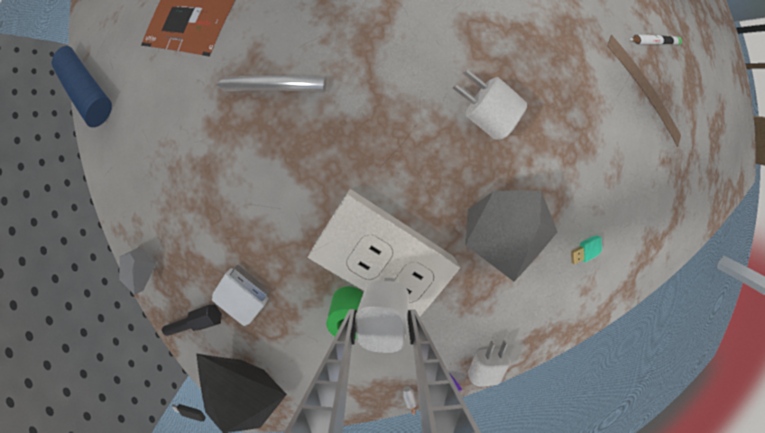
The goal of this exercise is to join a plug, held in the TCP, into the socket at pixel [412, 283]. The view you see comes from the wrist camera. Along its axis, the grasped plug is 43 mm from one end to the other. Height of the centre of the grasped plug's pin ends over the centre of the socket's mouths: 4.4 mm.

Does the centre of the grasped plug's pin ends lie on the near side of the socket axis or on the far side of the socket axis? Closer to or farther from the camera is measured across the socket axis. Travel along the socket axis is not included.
Near side
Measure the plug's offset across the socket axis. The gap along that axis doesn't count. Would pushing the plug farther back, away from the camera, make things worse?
No
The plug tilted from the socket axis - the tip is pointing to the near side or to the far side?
Near side
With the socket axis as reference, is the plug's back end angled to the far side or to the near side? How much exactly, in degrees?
Far side, 2°
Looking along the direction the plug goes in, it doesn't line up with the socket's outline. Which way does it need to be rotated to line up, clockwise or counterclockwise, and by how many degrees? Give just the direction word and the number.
clockwise 34
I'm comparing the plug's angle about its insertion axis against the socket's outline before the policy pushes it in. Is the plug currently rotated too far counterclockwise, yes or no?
Yes.
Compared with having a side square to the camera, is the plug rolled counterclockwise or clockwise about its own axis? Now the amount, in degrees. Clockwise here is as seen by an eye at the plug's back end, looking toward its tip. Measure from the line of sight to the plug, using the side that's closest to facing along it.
Counterclockwise, 9°
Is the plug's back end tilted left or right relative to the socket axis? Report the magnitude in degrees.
Left, 11°
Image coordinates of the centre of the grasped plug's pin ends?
(390, 287)
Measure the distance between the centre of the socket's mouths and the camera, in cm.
18.4 cm
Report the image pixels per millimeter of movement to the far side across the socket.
1.3
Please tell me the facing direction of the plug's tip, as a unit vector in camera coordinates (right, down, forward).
[0.14, -0.32, 0.94]
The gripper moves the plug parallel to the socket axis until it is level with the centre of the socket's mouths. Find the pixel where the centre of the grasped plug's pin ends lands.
(389, 283)
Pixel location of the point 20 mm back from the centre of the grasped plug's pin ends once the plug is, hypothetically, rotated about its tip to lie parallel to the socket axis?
(392, 303)
